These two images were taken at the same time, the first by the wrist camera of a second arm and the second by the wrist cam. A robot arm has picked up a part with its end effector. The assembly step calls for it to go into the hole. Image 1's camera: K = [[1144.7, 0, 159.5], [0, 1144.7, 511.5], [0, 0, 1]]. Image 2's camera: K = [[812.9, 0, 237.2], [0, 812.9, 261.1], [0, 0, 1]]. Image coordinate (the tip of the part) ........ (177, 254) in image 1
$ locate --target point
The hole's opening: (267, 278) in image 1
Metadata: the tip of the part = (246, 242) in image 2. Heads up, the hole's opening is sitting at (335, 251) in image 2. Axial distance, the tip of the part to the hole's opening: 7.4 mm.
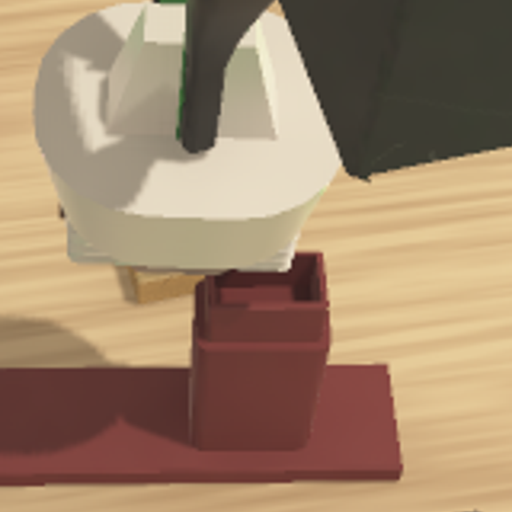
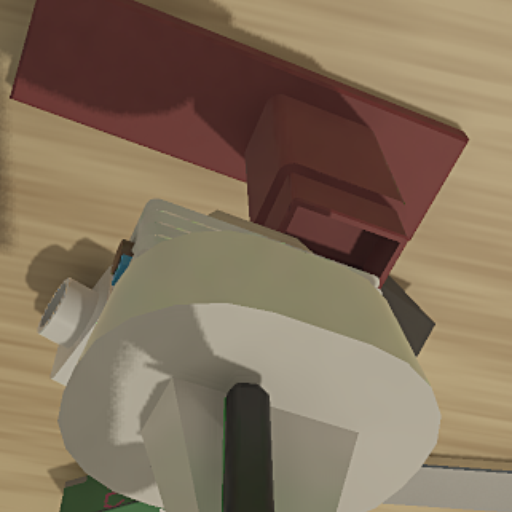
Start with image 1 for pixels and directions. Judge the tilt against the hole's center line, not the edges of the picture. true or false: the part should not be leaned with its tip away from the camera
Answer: true
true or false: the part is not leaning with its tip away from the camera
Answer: false
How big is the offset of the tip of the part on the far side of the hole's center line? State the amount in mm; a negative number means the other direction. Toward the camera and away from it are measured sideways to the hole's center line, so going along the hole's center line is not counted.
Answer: -2
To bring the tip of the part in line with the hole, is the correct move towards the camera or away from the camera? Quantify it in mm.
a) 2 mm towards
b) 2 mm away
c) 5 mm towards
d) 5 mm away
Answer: b
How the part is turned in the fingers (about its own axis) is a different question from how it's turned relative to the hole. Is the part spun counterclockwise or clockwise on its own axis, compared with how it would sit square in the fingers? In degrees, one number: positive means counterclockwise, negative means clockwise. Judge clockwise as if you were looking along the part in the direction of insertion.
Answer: -16
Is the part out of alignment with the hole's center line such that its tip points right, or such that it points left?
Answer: left
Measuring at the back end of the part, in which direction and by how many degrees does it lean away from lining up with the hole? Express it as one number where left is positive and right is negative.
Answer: -3°
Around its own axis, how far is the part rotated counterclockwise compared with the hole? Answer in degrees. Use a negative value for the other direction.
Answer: -2
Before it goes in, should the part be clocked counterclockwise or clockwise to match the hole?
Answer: counterclockwise
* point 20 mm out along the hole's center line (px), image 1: (277, 205)
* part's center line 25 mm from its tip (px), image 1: (185, 171)
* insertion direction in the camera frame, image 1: [-0.01, 0.48, 0.88]
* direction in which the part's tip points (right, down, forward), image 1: [-0.04, 0.36, 0.93]
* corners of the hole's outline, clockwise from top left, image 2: (298, 206), (400, 242), (370, 293), (271, 260)
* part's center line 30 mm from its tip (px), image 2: (248, 370)
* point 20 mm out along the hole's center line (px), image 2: (351, 313)
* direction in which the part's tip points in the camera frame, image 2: [0.00, -0.63, 0.77]
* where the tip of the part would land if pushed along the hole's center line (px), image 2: (245, 221)
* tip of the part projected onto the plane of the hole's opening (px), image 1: (176, 280)
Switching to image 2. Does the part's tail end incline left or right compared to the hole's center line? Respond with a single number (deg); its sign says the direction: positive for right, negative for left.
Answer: -3
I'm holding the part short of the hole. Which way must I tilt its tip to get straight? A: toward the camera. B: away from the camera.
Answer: B
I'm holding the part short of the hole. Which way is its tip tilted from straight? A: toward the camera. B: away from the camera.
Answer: A
